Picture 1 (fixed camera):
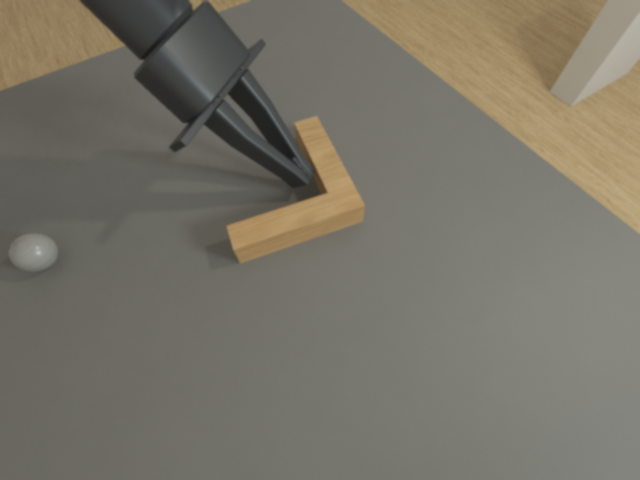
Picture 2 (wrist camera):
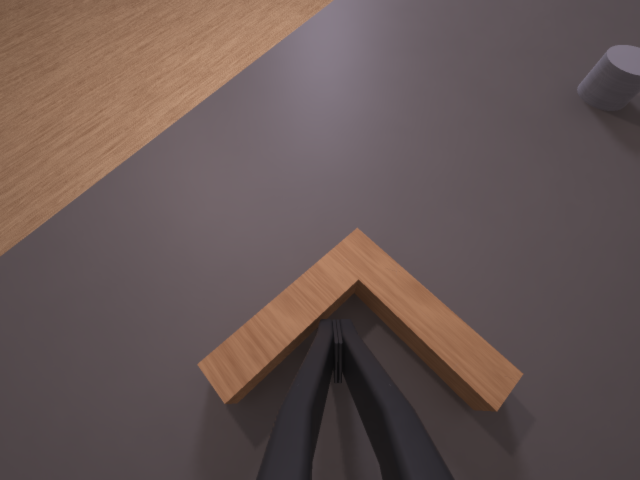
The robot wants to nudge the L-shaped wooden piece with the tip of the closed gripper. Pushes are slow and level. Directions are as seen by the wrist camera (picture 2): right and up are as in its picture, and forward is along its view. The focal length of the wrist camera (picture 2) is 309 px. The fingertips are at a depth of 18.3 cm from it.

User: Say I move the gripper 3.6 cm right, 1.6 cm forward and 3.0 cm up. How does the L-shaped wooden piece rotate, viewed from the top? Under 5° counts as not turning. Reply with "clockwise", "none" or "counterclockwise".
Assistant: none
